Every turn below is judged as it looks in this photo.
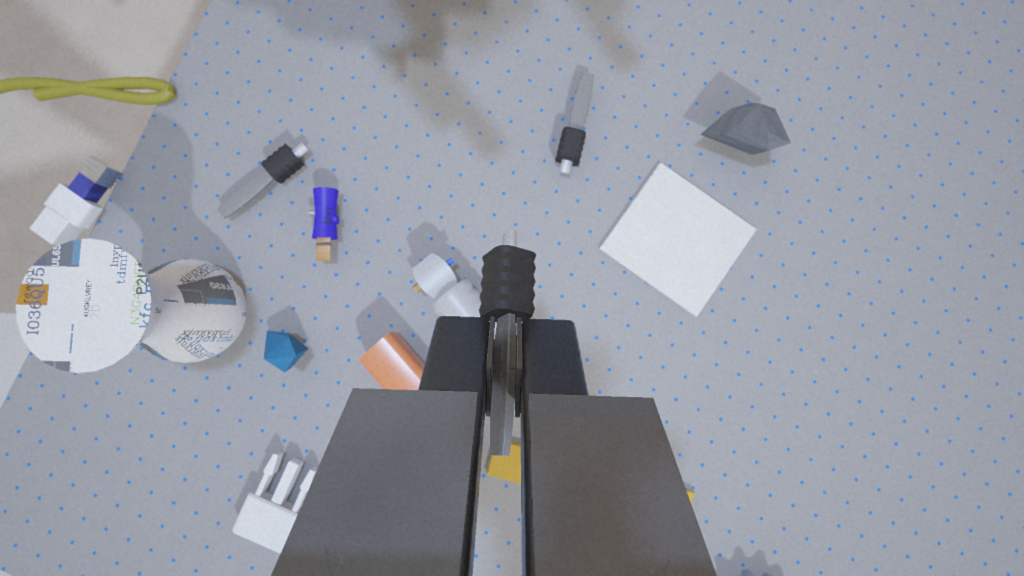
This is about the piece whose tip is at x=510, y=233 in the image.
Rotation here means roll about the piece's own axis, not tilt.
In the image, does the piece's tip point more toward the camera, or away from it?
Away
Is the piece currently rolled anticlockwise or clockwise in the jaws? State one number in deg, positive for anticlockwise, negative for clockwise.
-28
